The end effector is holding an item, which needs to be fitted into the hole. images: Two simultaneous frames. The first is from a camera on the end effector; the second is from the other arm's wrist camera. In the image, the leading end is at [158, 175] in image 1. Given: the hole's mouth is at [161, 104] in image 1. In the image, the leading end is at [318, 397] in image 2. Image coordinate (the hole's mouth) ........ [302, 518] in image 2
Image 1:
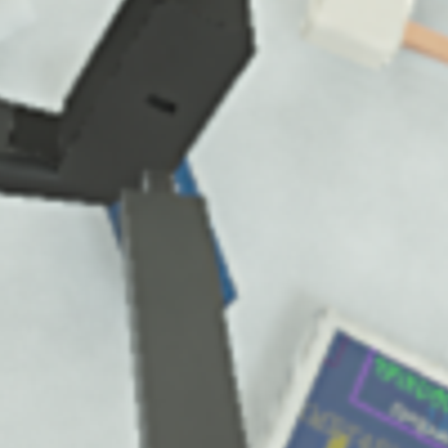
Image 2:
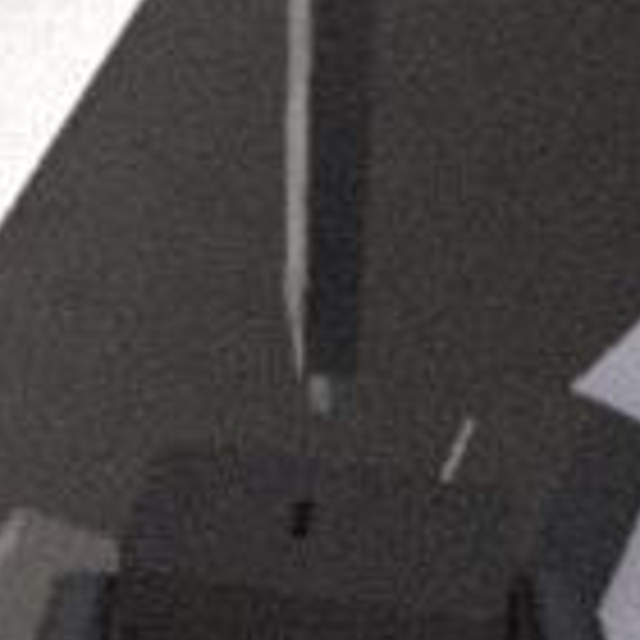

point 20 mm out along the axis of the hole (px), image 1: [164, 199]
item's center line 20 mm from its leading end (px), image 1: [173, 288]
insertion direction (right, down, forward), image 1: [-0.05, -0.64, 0.77]
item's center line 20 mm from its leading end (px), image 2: [326, 165]
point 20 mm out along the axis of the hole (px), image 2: [301, 331]
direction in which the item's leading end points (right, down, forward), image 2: [-0.02, 0.84, 0.54]
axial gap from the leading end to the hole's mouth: 13.7 mm
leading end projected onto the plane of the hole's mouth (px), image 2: [318, 520]
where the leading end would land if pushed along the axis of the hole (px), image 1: [157, 112]
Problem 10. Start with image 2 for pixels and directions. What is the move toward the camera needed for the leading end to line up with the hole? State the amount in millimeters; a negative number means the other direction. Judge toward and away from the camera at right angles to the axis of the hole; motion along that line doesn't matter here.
-0.2
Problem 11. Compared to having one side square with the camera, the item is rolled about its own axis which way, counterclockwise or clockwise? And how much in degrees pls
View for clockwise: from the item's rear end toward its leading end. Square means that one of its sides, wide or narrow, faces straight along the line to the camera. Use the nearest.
Hard to tell from this view: probably between 18° clockwise and 11° counterclockwise. I'd look again from closer, or from another side.
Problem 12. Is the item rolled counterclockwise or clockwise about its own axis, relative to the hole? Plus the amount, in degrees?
Hard to tell from this view: probably between 6° counterclockwise and 36° counterclockwise. I'd look again from closer, or from another side.
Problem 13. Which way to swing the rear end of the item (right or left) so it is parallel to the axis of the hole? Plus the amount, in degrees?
left, 1°
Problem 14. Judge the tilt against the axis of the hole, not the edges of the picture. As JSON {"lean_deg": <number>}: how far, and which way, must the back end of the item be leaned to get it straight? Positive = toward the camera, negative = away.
{"lean_deg": 5}
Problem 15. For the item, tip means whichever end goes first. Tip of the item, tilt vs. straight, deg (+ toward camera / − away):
5°
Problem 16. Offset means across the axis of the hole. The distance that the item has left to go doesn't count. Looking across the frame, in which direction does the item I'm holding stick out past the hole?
To the right.
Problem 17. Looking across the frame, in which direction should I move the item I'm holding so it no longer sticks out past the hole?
To the left.
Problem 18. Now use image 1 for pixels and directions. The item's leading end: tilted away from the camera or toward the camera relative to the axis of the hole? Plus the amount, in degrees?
toward, 2°
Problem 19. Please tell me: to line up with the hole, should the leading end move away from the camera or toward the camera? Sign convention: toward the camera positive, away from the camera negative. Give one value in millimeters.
1.2
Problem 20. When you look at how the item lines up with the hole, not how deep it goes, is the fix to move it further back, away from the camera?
No
